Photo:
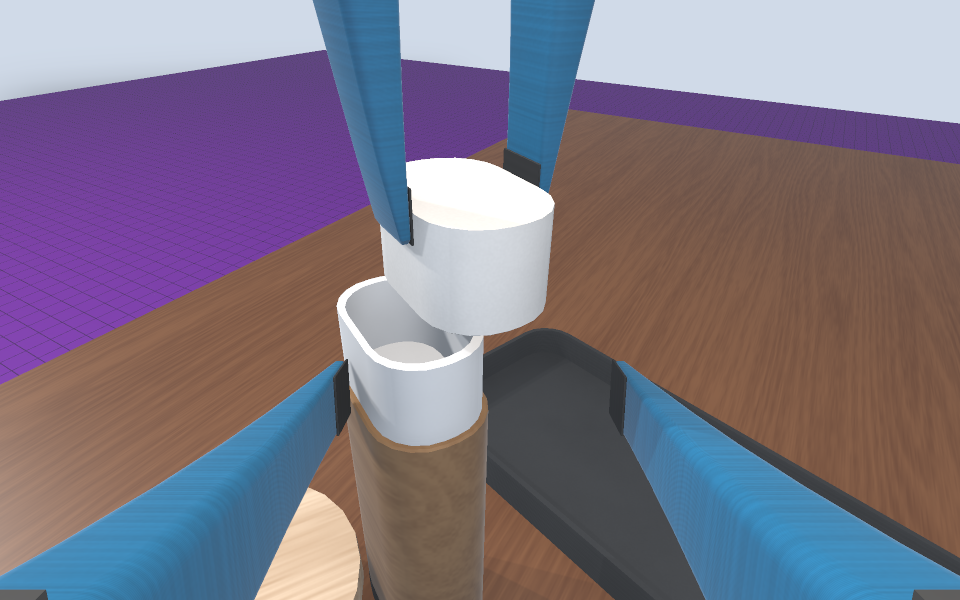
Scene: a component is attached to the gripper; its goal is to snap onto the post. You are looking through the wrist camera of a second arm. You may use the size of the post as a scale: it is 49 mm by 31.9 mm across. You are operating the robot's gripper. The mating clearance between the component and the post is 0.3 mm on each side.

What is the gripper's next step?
Move the component 15.3 mm left and 7.5 mm toward the camera. Then slide it straight on.

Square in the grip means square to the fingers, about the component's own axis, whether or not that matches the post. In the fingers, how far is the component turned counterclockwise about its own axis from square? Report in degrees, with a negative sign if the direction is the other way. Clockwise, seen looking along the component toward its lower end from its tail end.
0

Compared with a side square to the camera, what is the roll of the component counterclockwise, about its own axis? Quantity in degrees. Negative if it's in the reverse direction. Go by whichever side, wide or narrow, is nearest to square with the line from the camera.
+30

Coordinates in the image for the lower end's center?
(461, 284)

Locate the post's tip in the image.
(407, 316)

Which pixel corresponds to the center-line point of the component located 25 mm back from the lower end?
(461, 200)

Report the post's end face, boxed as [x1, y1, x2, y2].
[337, 274, 483, 370]

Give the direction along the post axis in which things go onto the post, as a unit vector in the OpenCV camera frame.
[-0.02, 0.85, 0.52]

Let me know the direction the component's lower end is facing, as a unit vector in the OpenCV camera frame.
[-0.02, 0.85, 0.52]

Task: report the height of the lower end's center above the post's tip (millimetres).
5.4 mm

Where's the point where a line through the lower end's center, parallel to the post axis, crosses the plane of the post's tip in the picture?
(461, 300)
